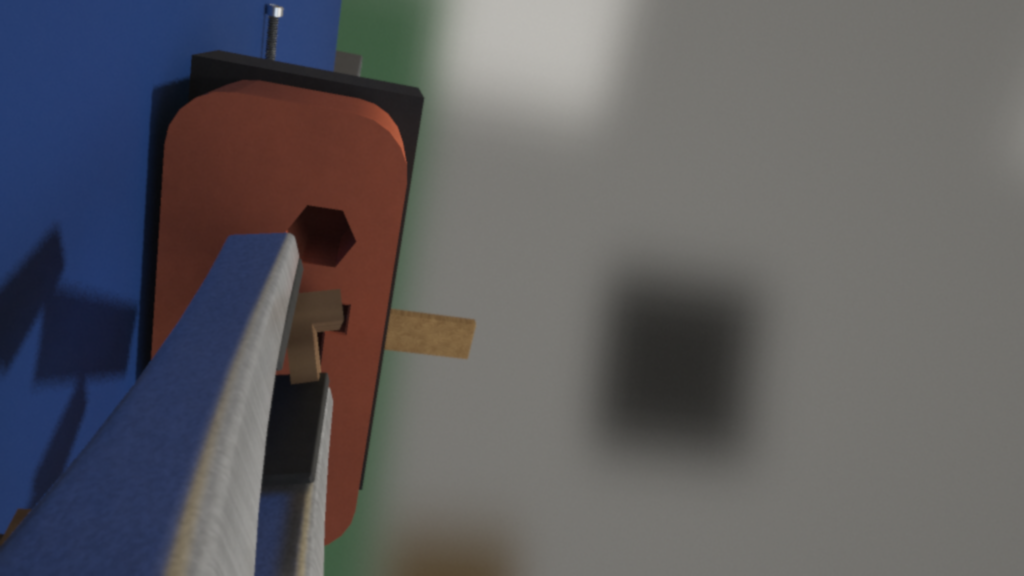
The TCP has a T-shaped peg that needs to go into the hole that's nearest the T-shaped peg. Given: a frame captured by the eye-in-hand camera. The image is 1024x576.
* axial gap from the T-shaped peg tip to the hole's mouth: 8 mm
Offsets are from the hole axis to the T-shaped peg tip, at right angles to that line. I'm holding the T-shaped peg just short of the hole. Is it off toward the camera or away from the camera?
It's off toward the camera.
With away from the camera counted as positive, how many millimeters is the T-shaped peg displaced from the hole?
-1 mm
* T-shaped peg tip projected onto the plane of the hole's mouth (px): [311, 328]
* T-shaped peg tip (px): [308, 342]
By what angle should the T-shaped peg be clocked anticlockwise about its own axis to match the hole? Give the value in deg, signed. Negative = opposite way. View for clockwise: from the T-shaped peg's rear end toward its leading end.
-14
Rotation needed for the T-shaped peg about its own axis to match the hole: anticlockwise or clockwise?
clockwise
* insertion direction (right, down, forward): [-0.15, -0.32, 0.93]
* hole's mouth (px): [309, 333]
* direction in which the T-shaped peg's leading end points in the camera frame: [-0.22, 0.09, 0.97]
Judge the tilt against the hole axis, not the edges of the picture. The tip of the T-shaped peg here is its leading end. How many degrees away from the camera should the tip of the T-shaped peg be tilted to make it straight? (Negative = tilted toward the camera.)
-24°
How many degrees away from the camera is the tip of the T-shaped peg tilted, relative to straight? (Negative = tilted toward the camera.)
24°
